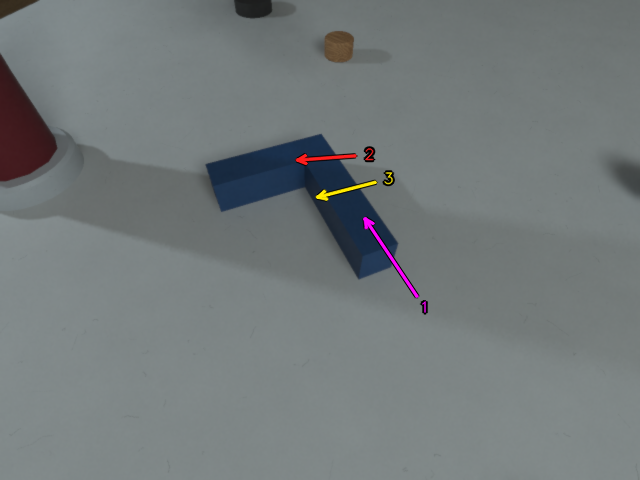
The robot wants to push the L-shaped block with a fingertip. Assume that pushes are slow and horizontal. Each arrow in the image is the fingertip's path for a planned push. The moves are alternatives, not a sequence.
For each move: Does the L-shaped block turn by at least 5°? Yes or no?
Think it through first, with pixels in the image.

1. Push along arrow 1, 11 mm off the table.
Center of mass: (307, 190)
Path: (416, 296) to (365, 218)
Looking along the push, its line passes 30 mm right of the center of mass.
Pushing on the right turns it counterclockwise.
Answer: Yes

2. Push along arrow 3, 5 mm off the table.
Center of mass: (307, 190)
Path: (375, 182) to (317, 197)
Looking along the push, its line passes 1 mm left of the center of mass.
That leaves almost no lever to turn it.
Answer: No
